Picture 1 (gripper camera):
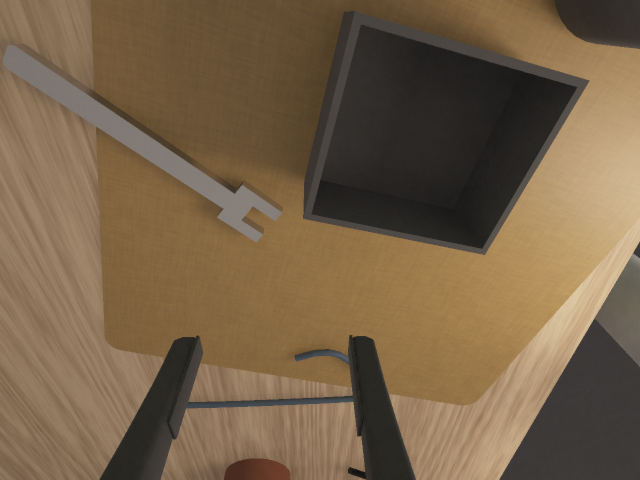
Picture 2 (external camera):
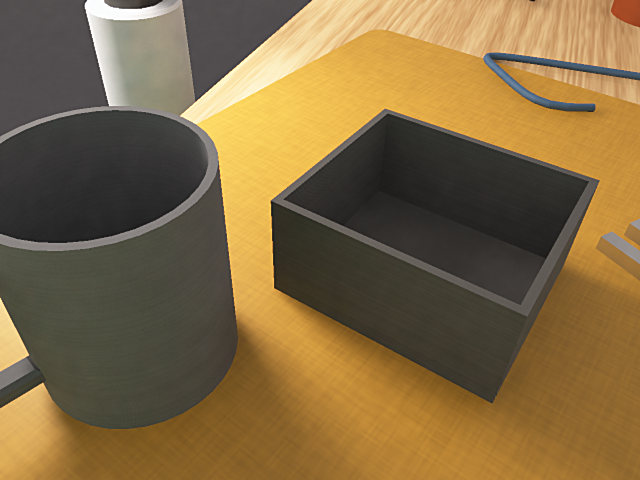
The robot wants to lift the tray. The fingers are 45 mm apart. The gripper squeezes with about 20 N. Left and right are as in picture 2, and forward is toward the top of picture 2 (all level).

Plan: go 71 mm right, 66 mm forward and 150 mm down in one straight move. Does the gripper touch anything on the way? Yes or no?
No
